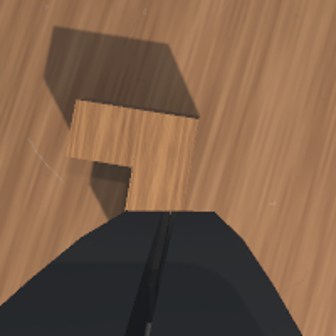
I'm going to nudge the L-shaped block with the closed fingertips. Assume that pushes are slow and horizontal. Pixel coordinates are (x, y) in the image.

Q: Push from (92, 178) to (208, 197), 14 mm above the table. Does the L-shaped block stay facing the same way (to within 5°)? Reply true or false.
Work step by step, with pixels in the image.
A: In the image, it goes mostly right.
The center of mass is at (144, 170).
The push's line passes below the center of mass.
Pushing right, below the center of mass, turns it counterclockwise.
Answer: false
